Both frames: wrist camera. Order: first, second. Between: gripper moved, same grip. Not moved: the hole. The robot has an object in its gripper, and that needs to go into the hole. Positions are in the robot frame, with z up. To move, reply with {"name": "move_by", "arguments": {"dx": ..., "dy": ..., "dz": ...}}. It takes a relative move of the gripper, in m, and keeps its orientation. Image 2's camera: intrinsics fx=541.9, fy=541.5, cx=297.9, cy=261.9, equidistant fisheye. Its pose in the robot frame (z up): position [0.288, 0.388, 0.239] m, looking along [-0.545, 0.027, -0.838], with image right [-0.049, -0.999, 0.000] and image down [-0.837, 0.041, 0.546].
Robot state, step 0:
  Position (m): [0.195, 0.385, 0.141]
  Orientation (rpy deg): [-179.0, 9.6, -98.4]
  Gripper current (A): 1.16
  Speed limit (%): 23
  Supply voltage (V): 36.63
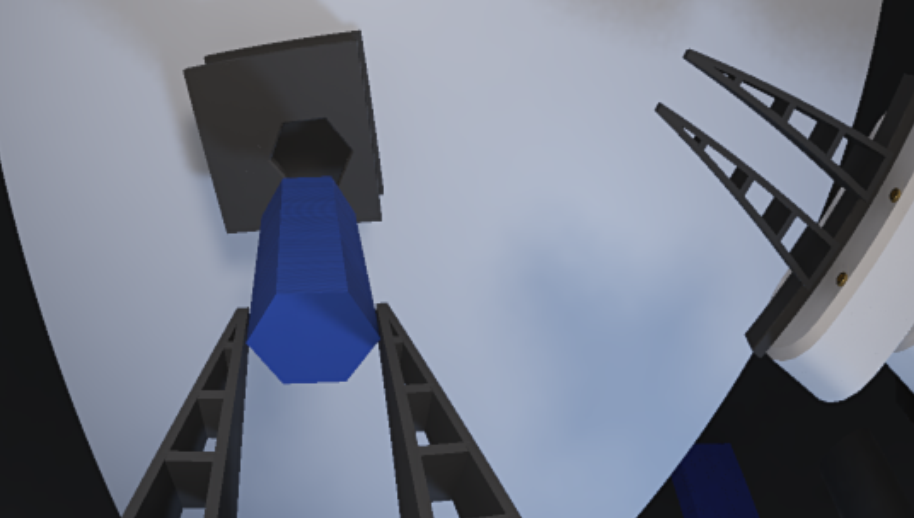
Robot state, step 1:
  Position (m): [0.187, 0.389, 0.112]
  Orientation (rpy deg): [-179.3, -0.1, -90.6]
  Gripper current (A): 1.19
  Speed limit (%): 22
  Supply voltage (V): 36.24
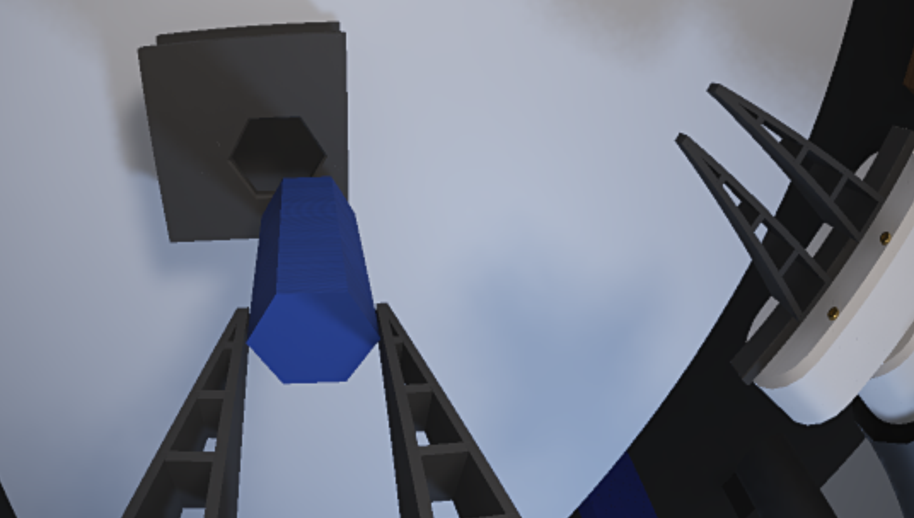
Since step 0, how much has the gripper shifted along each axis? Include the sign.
[-0.008, 0.004, -0.029]
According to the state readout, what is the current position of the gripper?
[0.187, 0.389, 0.112]
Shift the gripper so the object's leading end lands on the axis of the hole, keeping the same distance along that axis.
{"name": "move_by", "arguments": {"dx": 0.021, "dy": 0.012, "dz": 0.000}}
